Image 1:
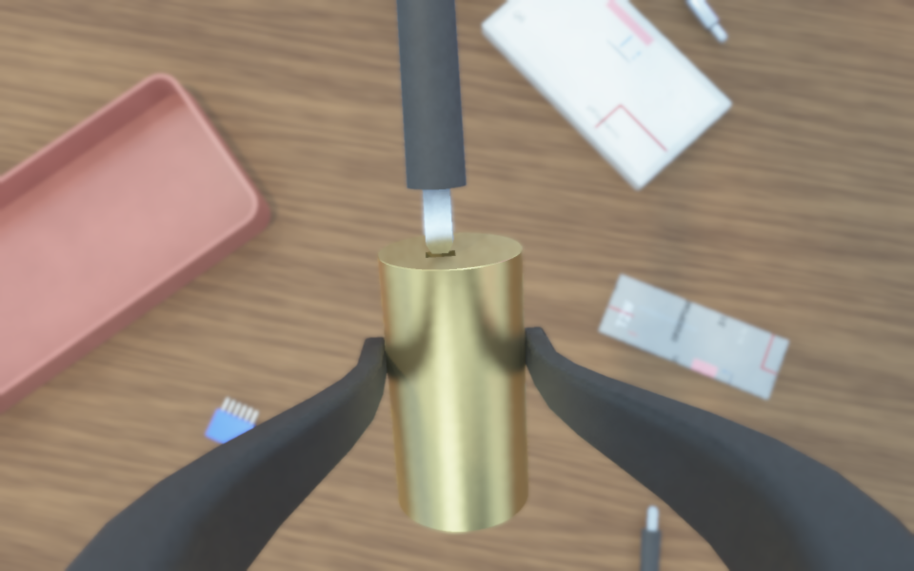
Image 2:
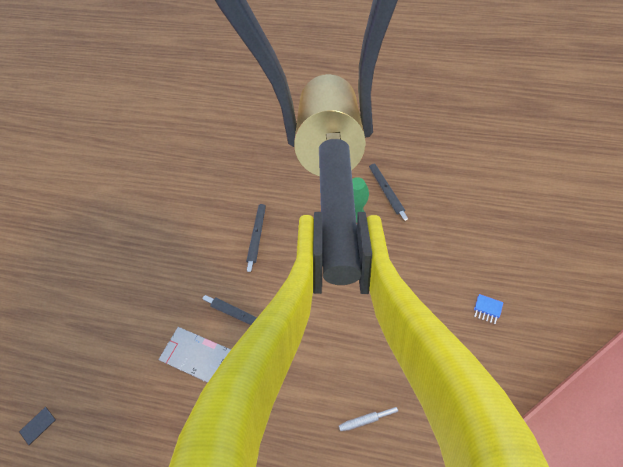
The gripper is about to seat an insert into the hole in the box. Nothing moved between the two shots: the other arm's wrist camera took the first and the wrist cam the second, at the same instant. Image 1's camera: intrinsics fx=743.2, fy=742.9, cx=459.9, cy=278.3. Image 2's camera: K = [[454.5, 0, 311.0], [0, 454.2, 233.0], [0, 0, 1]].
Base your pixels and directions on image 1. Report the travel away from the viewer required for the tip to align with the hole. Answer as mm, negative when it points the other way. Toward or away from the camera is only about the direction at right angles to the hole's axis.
1.1
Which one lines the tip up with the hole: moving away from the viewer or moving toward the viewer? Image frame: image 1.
Away
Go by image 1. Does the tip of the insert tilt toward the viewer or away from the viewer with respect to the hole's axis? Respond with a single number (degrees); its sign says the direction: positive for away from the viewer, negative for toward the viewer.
0
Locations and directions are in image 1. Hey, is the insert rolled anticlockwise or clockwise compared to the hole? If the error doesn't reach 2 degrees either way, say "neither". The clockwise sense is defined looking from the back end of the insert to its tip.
Clockwise
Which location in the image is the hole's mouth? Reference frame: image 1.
(440, 254)
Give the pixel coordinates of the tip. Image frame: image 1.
(440, 251)
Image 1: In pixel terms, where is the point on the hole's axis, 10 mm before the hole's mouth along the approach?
(437, 198)
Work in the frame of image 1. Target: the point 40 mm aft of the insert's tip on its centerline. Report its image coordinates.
(426, 11)
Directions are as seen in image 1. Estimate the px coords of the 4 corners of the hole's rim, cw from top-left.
(425, 252), (454, 250), (455, 255), (425, 257)
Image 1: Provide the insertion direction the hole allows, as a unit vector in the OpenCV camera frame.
[0.05, 0.96, 0.29]
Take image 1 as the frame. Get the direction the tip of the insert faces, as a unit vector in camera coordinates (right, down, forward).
[0.05, 0.96, 0.29]
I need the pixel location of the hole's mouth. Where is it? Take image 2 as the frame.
(333, 137)
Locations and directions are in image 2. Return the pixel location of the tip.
(333, 135)
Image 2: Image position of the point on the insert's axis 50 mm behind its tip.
(337, 203)
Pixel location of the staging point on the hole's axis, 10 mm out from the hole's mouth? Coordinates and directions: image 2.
(334, 148)
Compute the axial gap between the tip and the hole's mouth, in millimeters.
0.7 mm
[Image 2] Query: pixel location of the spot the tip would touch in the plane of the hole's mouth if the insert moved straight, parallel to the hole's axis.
(333, 135)
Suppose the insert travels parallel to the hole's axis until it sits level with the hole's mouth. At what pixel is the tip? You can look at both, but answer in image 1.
(440, 255)
